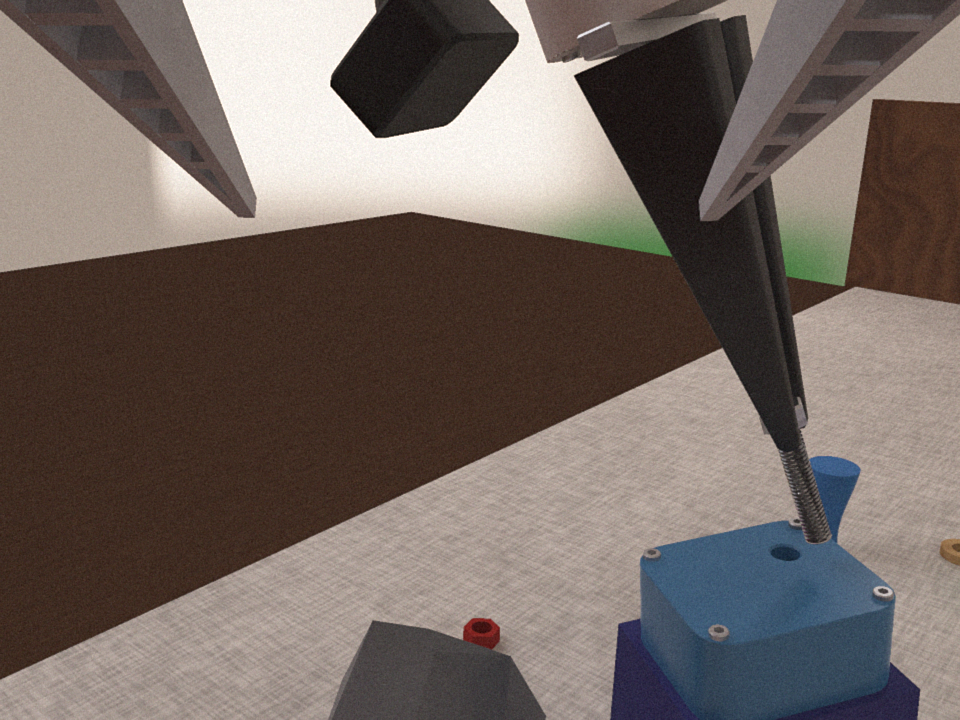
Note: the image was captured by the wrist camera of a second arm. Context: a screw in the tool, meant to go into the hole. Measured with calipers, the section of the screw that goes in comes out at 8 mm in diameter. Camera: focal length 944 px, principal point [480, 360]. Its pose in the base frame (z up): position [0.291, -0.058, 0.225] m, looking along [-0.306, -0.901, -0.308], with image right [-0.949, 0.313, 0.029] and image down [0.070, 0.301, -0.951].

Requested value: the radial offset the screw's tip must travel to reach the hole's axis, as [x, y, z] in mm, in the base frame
[4.8, -9.2, -0.6]
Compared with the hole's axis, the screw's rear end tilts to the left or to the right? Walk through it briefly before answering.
Tip at [818, 538]
20 mm back along its center line: [801, 480]
If it were straight, that would be at [821, 479]
The difference has a component of 20.5 px to the left
At about 3.58 px/mm, that's 20.5 / 3.58 = 5.7 mm
Its rear end leans asin(5.7 / 20) = 17° that way, so its tip points to the right
So: left
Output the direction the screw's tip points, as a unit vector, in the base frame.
[-0.33, 0.17, -0.93]
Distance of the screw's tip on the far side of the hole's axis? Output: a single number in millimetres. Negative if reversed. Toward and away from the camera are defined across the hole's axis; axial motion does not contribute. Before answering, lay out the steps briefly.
Tip at [818, 538], hole at [785, 552]
Gap along the axis ≈ 8.6 mm
Pushed straight in, it lands at [817, 562]
Its miss has a component of 7.4 px nearer to the camera
Scale that way ≈ 1.69 px/mm
Offset = 7.4 / 1.69 = 4.4 mm
So: -4.4
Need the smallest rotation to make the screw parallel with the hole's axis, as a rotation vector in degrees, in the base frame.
[-9, -14, 1]
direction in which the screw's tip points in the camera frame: [0.34, 0.91, 0.24]
